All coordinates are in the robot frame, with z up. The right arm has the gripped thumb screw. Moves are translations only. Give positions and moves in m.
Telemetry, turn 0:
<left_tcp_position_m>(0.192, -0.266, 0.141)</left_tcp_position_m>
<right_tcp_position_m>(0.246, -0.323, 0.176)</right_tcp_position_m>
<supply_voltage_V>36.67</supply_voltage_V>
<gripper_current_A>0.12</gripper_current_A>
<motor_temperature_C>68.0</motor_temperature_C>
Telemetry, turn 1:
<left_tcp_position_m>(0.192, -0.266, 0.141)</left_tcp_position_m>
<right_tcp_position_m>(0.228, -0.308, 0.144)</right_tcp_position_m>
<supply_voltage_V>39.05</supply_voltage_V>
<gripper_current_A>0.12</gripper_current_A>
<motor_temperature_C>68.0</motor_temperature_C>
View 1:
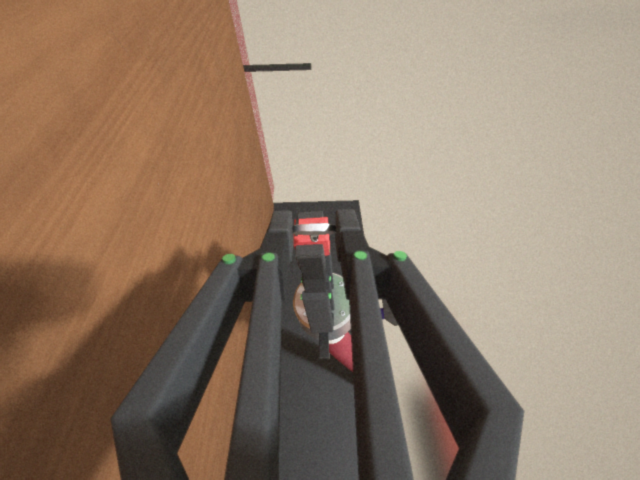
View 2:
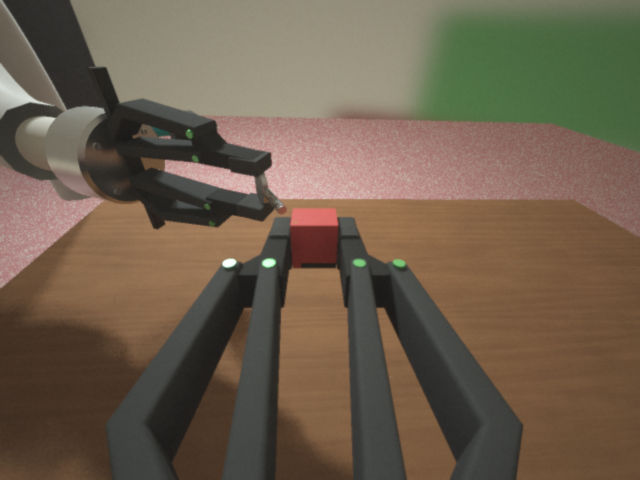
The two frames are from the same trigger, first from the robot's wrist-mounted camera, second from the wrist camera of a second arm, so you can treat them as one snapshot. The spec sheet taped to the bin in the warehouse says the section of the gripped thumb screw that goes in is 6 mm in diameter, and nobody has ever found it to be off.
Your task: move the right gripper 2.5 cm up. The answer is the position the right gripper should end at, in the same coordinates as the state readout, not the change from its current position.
(0.228, -0.308, 0.169)
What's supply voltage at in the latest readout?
39.05 V
